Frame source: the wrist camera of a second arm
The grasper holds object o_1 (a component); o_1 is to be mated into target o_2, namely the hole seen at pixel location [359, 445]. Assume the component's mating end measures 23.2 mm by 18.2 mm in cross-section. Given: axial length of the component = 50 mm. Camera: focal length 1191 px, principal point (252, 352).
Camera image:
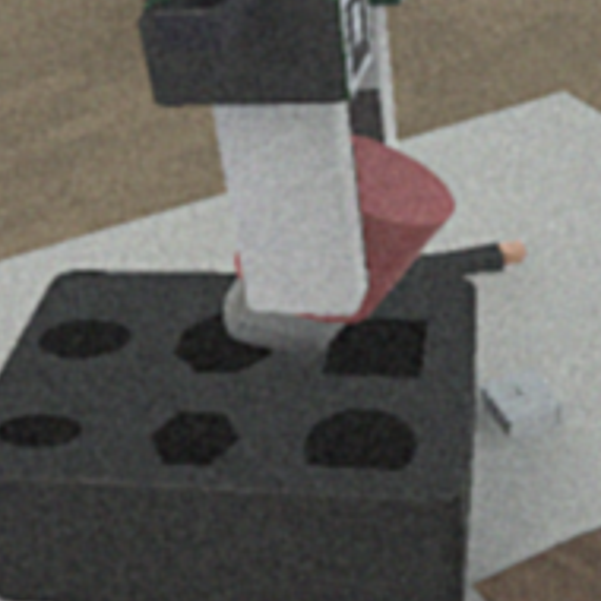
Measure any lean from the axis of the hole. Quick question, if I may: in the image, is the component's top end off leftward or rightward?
It is off 28° rightward.
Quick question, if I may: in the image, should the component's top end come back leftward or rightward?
It should come back 28° leftward.
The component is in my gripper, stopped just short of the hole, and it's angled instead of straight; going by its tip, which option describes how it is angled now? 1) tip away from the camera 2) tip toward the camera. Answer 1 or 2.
1
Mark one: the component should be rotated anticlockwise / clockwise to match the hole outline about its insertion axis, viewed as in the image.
clockwise
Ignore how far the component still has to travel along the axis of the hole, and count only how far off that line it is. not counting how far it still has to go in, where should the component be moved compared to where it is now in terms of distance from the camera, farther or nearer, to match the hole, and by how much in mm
nearer, 4 mm
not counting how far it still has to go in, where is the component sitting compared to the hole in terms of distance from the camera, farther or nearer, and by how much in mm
farther, 4 mm
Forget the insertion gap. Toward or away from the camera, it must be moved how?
Toward the camera
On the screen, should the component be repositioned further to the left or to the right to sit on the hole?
It should be repositioned further to the right.
